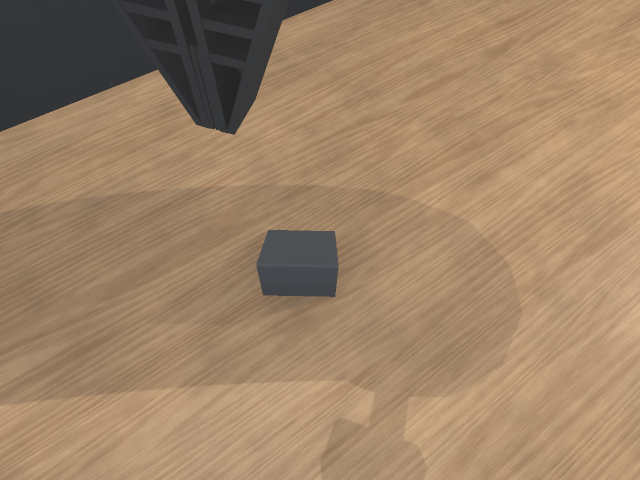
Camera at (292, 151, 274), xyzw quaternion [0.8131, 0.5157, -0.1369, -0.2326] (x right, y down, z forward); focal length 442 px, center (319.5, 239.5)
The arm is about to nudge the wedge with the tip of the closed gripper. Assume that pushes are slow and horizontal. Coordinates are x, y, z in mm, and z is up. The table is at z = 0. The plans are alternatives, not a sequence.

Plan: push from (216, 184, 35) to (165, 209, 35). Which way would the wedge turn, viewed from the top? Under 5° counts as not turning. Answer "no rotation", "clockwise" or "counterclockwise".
counterclockwise

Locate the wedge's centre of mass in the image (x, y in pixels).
(299, 262)

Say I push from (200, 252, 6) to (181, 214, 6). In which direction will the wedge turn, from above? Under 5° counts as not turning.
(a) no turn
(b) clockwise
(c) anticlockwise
b

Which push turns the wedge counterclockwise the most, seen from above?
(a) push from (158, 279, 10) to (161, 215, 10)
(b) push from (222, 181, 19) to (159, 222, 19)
(b)

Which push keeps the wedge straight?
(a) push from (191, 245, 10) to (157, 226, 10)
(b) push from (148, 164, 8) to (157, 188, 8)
(b)
